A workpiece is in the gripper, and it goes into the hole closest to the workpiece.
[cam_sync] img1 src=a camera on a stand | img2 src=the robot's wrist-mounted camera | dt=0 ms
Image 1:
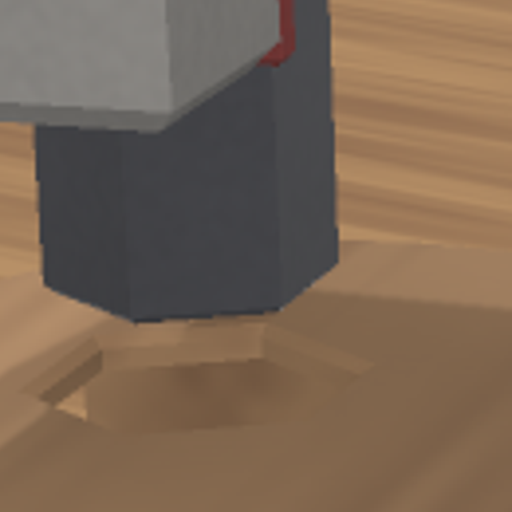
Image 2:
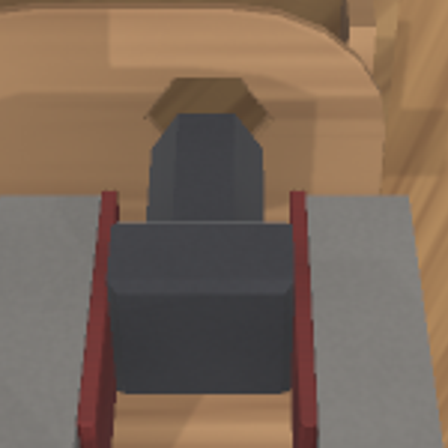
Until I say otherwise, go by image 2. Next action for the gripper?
It's lined up and straight, so slide it straight in.
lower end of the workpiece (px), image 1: [192, 281]
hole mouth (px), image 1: [197, 377]
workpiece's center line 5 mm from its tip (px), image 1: [186, 169]
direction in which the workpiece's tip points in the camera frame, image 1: [0.03, 0.92, 0.40]
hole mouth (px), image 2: [207, 120]
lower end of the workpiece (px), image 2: [207, 146]
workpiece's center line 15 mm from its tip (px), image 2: [204, 247]
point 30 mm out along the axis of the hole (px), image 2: [202, 329]
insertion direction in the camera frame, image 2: [0.00, -0.63, 0.78]
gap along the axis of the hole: 4 mm
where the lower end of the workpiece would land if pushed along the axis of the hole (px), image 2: [207, 120]
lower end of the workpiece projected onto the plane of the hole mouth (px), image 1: [196, 377]
